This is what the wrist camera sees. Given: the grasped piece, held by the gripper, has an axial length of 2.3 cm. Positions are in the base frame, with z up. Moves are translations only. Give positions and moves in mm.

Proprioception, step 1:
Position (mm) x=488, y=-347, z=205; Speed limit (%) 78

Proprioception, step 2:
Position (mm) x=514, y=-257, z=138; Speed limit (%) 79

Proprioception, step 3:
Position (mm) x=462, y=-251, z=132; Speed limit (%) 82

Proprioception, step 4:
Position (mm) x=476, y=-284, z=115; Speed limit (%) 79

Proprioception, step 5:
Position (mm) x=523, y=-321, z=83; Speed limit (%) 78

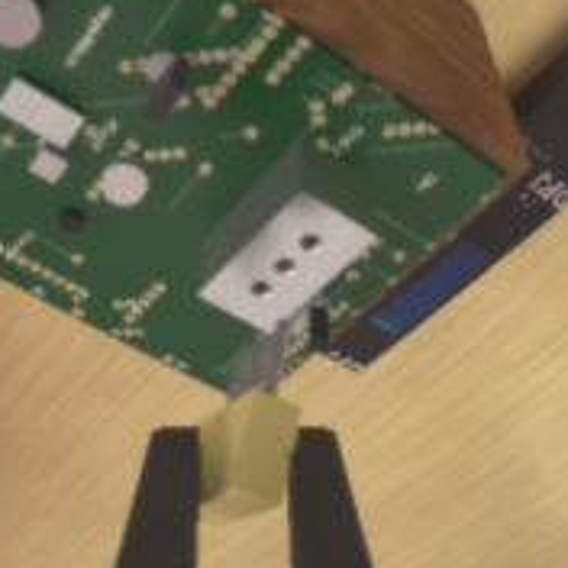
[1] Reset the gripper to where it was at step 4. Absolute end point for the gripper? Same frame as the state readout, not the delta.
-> x=476, y=-284, z=115
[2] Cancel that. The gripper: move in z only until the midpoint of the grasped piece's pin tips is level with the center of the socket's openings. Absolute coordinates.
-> x=523, y=-321, z=74
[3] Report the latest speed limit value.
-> 78%
